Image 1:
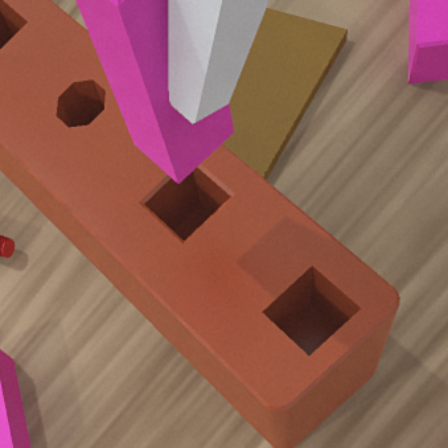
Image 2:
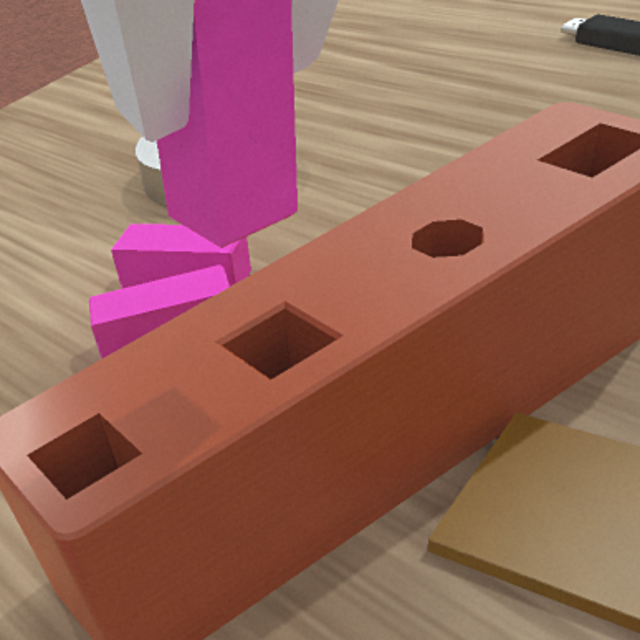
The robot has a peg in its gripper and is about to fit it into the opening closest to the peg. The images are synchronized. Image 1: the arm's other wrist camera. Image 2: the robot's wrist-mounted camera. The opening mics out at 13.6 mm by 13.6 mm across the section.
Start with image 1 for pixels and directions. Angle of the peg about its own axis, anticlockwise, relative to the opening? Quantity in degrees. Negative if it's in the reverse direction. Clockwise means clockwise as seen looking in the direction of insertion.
-1
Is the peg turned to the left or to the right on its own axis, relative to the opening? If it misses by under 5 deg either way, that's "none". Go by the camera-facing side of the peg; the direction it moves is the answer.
none
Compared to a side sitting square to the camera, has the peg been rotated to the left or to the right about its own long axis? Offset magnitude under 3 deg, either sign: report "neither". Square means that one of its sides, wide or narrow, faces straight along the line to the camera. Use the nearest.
Right
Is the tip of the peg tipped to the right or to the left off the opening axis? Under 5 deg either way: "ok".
ok
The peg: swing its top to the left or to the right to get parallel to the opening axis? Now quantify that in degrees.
1 deg right
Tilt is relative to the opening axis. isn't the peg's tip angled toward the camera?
yes
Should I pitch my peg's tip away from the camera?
Yes.
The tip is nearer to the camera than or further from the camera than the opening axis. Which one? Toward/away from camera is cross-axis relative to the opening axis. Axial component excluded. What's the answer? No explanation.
Nearer
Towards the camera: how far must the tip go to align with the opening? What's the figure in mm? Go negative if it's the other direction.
-4.7
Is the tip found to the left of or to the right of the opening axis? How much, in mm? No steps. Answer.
2.5 mm right
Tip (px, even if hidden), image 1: (183, 141)
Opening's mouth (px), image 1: (186, 198)
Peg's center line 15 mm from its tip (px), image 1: (163, 72)
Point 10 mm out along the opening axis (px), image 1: (177, 168)
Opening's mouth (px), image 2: (277, 338)
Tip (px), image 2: (232, 218)
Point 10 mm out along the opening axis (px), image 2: (271, 282)
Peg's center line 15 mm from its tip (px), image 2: (220, 97)
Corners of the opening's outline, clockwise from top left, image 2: (220, 341), (284, 304), (337, 335), (270, 376)
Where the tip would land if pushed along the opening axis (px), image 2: (252, 354)
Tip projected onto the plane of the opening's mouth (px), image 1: (202, 212)
